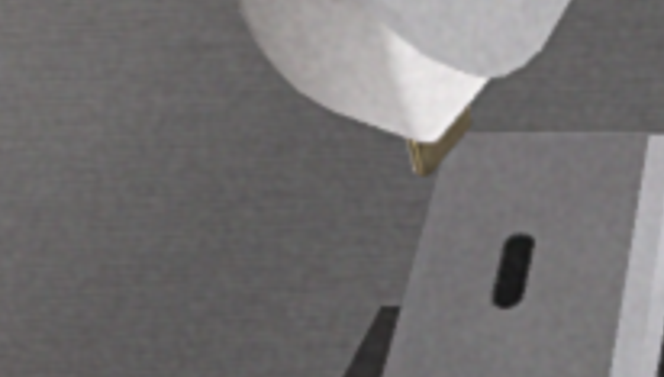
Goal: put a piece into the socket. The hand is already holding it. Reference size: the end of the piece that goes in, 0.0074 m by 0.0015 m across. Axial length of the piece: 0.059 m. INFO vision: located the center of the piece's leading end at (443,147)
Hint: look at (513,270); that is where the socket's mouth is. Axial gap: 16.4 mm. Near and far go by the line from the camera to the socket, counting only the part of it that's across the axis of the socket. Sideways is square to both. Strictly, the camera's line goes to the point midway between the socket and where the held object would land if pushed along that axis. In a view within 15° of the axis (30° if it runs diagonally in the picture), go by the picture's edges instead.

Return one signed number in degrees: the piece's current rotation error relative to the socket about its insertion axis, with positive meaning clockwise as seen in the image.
21.0

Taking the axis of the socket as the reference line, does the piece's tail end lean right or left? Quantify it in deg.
right, 4.6°

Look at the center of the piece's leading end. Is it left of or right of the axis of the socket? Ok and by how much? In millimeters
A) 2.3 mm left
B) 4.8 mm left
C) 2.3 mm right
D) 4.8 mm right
A

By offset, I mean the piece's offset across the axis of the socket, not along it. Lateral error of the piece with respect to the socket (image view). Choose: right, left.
Left

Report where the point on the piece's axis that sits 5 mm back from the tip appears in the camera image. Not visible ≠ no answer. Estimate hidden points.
(434,103)

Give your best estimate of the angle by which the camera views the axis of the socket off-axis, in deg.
41.8°

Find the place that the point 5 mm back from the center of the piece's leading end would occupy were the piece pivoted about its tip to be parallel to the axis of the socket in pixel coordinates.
(429,103)

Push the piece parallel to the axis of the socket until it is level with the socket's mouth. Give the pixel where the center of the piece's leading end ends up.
(487,275)

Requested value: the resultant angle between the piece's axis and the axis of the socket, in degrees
4.9°
